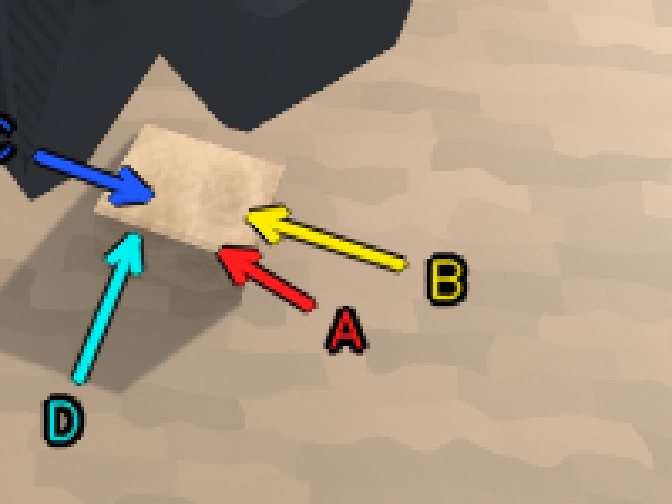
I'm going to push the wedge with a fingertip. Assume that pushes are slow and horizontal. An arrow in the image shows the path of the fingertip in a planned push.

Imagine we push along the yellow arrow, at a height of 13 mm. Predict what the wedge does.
It slides along with almost no turn.
